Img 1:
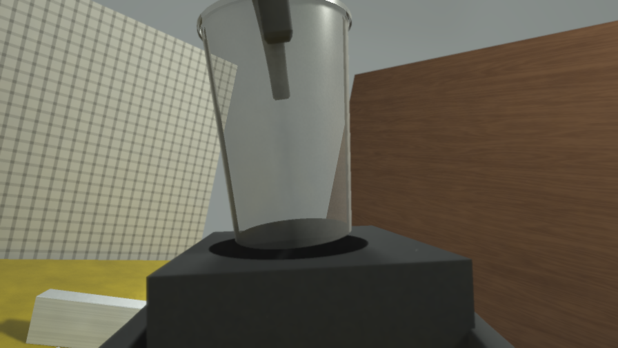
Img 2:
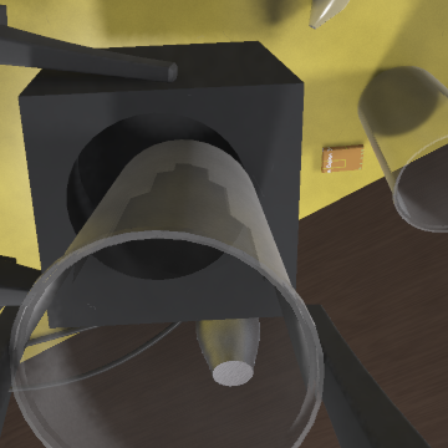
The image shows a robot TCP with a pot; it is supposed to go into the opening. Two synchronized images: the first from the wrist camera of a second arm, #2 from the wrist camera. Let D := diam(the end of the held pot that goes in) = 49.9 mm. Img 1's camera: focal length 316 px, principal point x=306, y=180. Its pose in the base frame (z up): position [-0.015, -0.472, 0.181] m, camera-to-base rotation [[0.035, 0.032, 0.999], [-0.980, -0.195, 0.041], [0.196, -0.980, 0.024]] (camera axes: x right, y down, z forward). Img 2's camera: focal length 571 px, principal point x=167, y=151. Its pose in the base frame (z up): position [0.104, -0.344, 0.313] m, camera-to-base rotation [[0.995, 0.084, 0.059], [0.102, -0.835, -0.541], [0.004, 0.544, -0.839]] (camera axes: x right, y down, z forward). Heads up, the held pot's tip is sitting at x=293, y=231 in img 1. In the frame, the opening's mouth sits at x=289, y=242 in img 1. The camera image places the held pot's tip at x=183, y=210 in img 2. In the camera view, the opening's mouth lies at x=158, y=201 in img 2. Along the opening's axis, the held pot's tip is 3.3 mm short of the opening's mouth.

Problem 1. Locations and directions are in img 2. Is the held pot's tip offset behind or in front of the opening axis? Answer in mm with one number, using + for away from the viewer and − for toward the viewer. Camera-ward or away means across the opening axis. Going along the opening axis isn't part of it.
+3
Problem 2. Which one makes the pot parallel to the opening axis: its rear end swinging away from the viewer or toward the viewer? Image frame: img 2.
Away
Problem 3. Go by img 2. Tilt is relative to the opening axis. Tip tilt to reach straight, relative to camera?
4.1° toward the camera.
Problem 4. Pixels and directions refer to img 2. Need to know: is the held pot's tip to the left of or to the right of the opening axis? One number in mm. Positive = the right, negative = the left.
+8
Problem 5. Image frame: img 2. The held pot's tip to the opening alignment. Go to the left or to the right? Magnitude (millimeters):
8 mm left
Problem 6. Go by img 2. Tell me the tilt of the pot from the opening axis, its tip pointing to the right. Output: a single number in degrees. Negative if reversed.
+5.5
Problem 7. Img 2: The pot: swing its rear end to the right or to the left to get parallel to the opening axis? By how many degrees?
5.5 degrees right
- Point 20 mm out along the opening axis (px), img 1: x=288, y=193
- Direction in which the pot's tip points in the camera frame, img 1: [0.08, 0.99, 0.07]
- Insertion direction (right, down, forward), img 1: [0.03, 1.00, -0.03]
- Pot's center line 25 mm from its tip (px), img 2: x=179, y=242
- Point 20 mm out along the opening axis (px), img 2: x=159, y=228
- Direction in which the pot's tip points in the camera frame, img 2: [0.07, -0.28, 0.96]
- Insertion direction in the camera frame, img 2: [-0.03, -0.34, 0.94]
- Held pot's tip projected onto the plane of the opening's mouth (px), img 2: x=183, y=206
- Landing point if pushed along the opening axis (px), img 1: x=294, y=239
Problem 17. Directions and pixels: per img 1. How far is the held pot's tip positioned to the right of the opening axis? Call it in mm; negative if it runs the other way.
+2
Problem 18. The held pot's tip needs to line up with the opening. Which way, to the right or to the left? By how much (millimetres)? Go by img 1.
2 mm left
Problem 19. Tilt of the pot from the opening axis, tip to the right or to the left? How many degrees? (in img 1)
3.6 degrees right
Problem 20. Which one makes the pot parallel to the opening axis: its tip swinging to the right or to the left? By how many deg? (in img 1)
3.6 degrees left
